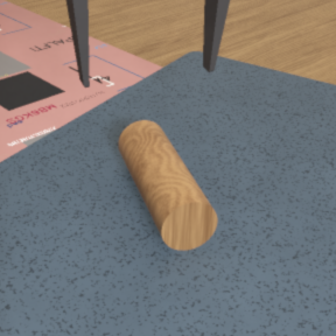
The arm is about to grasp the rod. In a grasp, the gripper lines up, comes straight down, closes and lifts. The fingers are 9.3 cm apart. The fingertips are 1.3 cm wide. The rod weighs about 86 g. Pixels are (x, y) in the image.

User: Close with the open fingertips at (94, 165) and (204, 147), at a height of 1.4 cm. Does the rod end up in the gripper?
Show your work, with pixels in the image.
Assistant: Way in: clear.
The fingers overlap it by 2.5 cm from their tips.
Width at the pads: 3.9 cm
Once gripped, the pads press on it about 5° from head-on.
Weight: about 86 g
Center of mass: (163, 180), 4.4 cm horizontally from the middle of where it's gripped
The pads can hold that.
Answer: Yes.
